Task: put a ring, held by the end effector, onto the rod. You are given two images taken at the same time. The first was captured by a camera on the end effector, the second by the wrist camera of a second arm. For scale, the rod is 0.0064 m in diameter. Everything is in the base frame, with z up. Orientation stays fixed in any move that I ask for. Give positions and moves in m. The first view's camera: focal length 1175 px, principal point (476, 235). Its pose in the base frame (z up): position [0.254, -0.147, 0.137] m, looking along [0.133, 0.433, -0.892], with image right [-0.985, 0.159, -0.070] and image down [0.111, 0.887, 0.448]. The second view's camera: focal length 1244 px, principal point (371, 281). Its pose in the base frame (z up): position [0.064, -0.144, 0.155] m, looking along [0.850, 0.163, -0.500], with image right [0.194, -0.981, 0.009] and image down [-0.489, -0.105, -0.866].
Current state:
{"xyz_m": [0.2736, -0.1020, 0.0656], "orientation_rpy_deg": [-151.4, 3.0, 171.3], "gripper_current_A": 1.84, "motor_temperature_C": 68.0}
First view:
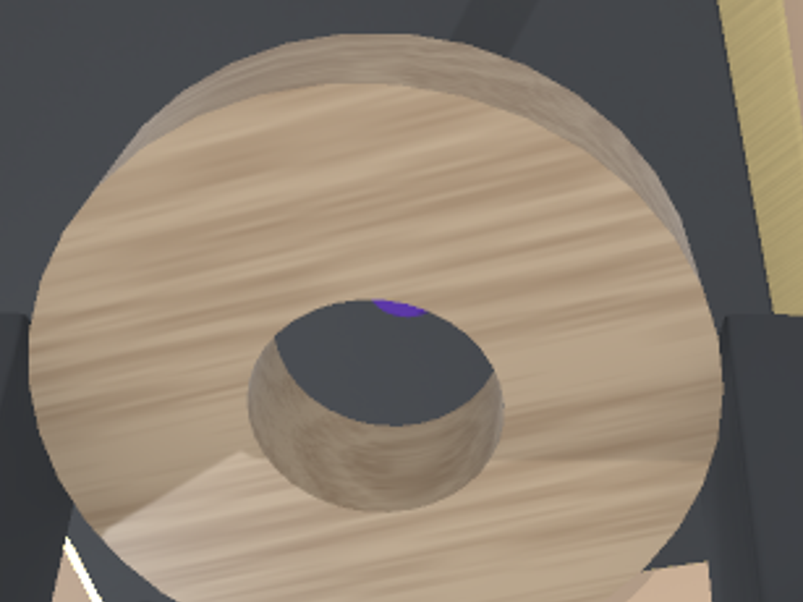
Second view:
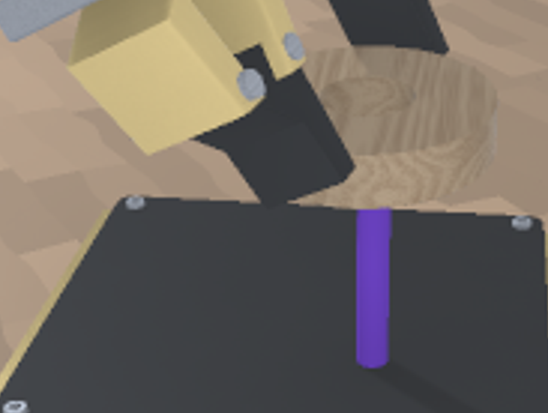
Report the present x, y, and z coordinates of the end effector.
[0.2736, -0.1020, 0.0656]
